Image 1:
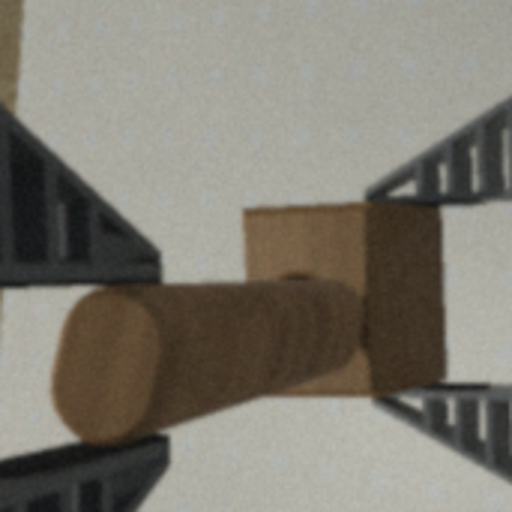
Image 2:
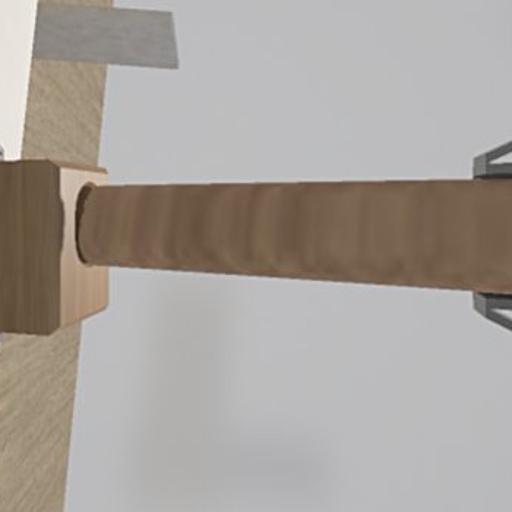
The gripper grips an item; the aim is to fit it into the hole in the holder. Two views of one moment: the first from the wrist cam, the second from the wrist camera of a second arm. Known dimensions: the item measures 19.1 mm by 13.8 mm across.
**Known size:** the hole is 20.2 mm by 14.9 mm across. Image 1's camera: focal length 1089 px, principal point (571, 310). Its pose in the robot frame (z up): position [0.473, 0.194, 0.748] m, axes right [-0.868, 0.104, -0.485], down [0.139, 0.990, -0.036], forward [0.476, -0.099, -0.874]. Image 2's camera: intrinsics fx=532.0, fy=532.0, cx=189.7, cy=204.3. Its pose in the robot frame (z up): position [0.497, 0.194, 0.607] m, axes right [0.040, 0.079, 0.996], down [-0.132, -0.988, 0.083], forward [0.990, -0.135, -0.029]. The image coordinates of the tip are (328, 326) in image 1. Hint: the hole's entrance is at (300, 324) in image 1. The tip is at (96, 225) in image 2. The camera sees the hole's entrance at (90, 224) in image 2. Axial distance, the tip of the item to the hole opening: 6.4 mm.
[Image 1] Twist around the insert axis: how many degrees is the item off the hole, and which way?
16°, clockwise
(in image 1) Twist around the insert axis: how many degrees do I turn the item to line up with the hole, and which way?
16°, counterclockwise
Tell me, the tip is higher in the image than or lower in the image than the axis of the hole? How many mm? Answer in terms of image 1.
1.2 mm lower
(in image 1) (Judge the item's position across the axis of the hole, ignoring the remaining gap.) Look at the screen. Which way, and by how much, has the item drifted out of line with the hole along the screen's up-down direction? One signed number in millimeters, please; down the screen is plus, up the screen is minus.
+1.2 mm
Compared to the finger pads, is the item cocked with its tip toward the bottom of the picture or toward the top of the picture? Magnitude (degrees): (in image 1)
0 degrees
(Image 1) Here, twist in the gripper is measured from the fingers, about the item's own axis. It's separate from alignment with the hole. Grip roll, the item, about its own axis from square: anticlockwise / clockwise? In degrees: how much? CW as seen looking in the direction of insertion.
16 degrees clockwise
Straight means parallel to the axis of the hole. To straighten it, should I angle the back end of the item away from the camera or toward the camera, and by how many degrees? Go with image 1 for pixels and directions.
Away from the camera, 12 degrees
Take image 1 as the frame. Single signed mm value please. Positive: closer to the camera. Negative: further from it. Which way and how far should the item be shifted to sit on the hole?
-9.8
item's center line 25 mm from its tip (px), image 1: (287, 333)
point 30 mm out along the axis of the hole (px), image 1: (216, 333)
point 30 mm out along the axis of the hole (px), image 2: (203, 225)
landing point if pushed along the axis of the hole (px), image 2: (72, 224)
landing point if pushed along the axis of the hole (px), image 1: (343, 324)
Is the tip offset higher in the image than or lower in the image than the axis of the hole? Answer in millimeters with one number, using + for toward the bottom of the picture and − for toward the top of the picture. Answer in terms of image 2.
0.1
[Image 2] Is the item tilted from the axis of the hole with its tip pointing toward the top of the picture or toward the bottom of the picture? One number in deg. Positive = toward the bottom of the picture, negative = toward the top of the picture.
-1
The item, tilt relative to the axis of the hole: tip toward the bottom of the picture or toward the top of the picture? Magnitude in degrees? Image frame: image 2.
1 degree up
